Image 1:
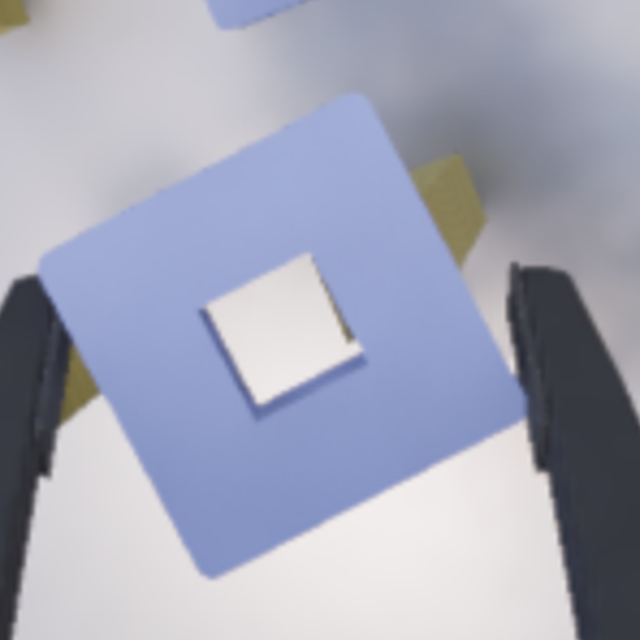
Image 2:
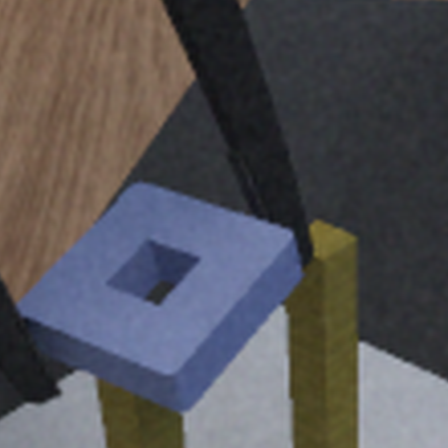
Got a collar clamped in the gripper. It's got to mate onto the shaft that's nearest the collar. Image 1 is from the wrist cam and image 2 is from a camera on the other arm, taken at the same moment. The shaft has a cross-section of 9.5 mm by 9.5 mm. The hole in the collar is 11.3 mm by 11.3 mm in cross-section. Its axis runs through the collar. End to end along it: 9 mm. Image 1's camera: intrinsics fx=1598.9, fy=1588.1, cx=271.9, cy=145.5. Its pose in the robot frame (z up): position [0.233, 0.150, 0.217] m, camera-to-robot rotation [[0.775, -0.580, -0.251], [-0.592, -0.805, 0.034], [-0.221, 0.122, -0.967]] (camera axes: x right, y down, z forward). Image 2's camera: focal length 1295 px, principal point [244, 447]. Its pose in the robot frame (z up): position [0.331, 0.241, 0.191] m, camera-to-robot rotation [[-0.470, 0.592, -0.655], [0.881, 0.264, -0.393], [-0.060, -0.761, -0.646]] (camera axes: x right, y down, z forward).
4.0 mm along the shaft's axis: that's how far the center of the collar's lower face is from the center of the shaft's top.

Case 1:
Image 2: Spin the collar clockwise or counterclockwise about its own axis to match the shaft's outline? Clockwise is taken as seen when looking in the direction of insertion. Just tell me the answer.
clockwise
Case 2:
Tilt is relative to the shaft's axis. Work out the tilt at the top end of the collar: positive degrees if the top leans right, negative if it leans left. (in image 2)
-10°
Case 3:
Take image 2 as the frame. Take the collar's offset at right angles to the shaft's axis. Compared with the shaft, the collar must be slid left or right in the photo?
Left
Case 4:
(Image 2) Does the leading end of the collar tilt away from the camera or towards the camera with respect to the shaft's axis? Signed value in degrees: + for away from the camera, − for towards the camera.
9
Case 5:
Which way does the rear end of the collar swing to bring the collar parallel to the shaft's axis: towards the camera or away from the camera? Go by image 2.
away
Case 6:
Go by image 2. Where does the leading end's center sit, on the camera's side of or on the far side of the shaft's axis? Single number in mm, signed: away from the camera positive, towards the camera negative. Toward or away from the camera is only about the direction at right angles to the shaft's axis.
5
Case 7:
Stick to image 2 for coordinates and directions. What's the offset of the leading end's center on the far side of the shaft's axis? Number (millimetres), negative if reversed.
5
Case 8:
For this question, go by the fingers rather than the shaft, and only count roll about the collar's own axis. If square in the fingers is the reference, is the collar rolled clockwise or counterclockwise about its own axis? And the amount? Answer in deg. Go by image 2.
counterclockwise, 27°
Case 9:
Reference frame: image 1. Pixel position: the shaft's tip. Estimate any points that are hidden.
[370, 286]
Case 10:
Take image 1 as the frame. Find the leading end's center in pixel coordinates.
[283, 324]
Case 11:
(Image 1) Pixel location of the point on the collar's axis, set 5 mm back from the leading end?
[283, 331]
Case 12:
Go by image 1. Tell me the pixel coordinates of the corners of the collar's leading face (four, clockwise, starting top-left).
[46, 251], [357, 88], [520, 397], [210, 558]
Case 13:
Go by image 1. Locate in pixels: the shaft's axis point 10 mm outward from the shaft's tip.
[352, 309]
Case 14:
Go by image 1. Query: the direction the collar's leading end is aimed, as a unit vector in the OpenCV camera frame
[0.01, -0.02, 1.00]
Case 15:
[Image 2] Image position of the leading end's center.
[167, 311]
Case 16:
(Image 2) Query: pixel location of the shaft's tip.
[133, 355]
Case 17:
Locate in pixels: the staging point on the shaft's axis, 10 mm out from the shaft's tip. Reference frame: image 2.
[125, 303]
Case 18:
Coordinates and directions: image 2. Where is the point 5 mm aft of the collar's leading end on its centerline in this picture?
[159, 289]
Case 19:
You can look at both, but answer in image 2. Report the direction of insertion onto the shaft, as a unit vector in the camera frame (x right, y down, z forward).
[0.06, 0.76, 0.65]
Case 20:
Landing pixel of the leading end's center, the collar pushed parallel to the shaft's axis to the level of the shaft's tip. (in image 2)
[169, 331]
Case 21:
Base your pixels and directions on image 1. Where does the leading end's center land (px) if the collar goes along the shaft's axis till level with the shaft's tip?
[292, 314]
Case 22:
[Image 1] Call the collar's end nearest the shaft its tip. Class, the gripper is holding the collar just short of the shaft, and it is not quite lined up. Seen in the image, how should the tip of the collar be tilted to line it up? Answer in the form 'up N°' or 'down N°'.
up 6°
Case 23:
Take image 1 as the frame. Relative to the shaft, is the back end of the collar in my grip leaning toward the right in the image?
Yes
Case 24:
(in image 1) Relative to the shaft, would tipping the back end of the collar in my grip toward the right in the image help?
No
